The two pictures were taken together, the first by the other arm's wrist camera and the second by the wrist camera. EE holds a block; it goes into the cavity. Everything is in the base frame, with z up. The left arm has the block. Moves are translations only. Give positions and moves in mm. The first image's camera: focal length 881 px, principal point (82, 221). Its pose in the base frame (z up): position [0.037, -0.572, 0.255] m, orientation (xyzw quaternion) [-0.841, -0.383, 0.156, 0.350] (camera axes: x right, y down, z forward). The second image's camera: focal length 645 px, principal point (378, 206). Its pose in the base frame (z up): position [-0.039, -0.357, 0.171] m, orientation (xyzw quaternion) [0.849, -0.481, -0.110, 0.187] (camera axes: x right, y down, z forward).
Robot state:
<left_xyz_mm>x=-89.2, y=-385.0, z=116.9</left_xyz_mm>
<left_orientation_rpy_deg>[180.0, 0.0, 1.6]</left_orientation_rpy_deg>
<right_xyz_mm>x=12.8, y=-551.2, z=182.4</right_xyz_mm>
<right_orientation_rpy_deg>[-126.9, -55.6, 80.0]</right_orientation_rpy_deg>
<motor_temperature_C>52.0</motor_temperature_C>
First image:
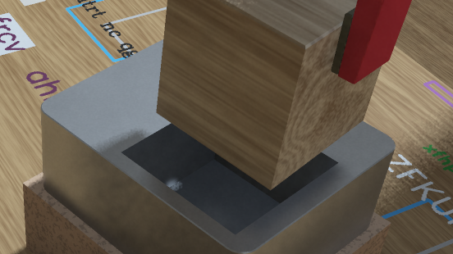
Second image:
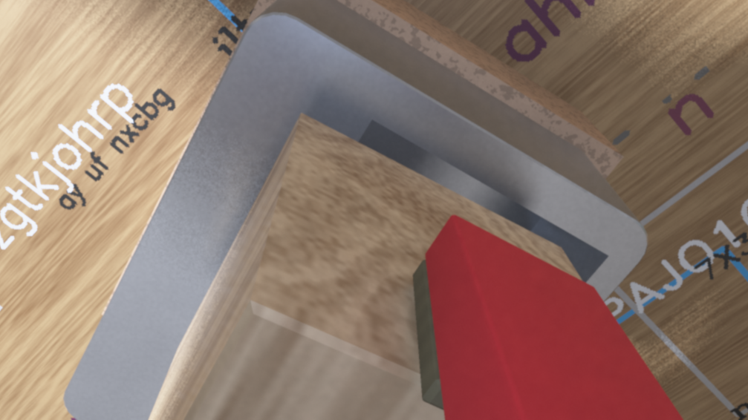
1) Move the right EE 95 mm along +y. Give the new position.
x=12.8, y=-456.2, z=182.4
